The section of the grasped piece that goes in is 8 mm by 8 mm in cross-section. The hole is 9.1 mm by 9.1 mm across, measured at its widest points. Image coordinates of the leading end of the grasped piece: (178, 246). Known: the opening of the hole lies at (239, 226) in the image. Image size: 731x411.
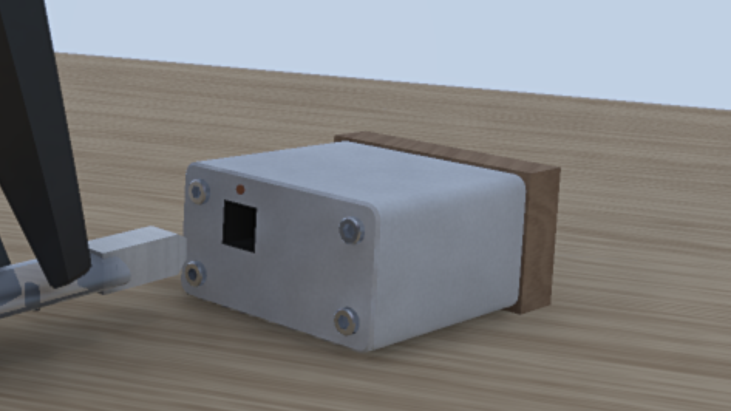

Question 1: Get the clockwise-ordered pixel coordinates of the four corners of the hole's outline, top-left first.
(224, 199), (257, 207), (254, 253), (221, 244)
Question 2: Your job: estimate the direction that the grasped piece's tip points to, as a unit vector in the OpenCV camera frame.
[0.72, -0.10, 0.69]
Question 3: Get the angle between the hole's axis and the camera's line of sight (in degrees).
45 degrees
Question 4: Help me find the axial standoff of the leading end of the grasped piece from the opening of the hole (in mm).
9.8 mm
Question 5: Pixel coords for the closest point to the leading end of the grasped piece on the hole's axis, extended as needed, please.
(203, 233)
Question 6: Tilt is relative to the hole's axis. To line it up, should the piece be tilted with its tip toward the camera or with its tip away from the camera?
Tilt it 3° with its tip away from the camera.
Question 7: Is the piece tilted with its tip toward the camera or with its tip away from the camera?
It's tilted 3° with its tip toward the camera.
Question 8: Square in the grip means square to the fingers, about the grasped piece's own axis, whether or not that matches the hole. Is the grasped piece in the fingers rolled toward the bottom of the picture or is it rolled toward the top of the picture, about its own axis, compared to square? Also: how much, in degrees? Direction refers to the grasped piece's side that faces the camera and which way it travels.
down, 24 degrees
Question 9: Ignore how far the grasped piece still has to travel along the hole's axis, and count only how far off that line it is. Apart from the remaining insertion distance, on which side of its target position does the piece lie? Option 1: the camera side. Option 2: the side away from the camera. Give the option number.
2
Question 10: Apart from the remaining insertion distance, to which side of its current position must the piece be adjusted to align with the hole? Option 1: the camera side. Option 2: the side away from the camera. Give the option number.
1
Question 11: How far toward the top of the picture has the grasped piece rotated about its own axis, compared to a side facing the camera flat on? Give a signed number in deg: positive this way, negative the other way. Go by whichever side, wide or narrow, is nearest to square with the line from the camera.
-22
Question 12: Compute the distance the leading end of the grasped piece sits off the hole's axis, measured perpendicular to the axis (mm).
7.7 mm
